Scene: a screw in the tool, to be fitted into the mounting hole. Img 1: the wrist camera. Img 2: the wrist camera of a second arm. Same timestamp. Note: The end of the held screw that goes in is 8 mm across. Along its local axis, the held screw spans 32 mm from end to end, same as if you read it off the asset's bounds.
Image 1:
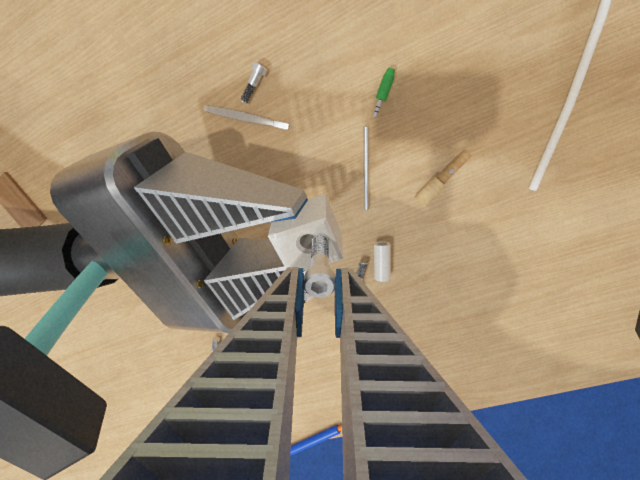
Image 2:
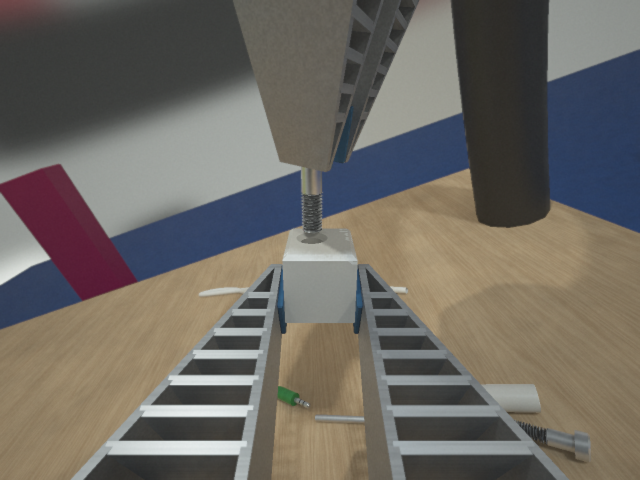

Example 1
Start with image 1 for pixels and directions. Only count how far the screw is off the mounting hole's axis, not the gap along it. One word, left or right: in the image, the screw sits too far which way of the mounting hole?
right
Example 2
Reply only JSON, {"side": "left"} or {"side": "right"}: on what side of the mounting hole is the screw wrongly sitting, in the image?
{"side": "right"}
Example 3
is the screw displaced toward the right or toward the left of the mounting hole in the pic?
toward the right
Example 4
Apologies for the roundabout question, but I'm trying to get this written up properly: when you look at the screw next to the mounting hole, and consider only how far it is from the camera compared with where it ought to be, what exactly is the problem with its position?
It's too close to the camera
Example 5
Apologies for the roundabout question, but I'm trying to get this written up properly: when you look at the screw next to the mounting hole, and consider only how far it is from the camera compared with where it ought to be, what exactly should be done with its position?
Move it farther from the camera
